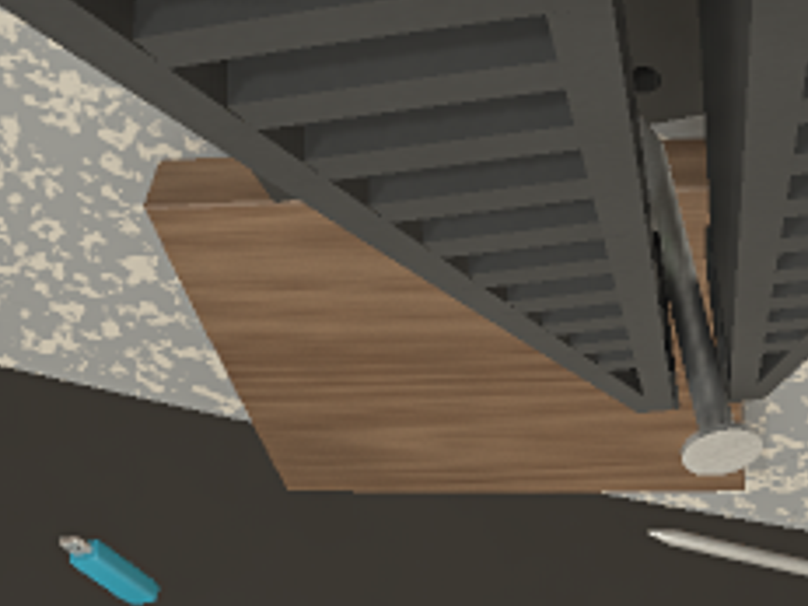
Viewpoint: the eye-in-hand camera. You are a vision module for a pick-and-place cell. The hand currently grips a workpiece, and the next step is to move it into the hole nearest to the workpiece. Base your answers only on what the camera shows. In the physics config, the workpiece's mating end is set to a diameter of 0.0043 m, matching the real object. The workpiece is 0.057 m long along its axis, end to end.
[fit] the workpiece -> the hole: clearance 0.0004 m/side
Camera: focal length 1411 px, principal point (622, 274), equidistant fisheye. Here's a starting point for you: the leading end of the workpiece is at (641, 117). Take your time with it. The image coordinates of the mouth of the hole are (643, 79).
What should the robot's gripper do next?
Swing the workpiece's back end 11.9° left, pivoting on its tip. Move the workpiece 0.29 cm towards the camera. Then guide it straight in.
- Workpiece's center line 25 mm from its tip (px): (673, 249)
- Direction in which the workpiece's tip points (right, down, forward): [-0.16, -0.75, 0.64]
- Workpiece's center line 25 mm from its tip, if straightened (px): (633, 251)
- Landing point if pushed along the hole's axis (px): (642, 94)
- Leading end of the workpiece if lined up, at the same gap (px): (642, 102)
